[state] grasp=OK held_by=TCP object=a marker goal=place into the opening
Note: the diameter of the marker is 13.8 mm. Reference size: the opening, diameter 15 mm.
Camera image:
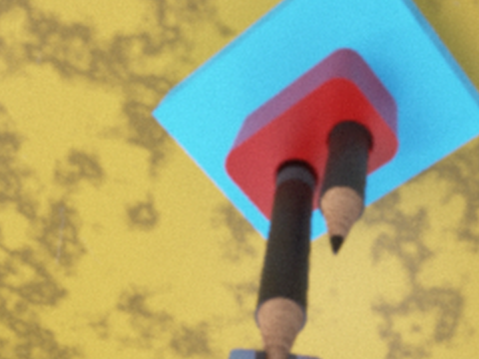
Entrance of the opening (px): (296, 178)
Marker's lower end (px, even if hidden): (295, 183)
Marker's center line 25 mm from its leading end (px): (291, 215)
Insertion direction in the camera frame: [0.10, -0.47, 0.88]
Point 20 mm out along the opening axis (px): (289, 204)
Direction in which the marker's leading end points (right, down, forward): [0.03, -0.45, 0.89]
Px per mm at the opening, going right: 2.8
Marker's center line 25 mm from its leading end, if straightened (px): (286, 216)
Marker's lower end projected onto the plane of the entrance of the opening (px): (296, 180)

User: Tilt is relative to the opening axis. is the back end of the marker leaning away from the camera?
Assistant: no

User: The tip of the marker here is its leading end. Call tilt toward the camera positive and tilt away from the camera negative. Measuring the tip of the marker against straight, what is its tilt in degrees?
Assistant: -2°

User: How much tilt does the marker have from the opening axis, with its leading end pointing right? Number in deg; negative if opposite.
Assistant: -4

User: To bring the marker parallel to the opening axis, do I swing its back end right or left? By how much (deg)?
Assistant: Left, 4°

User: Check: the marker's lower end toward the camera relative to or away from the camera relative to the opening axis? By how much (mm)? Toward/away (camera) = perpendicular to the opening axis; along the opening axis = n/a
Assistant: Away, 0.8 mm
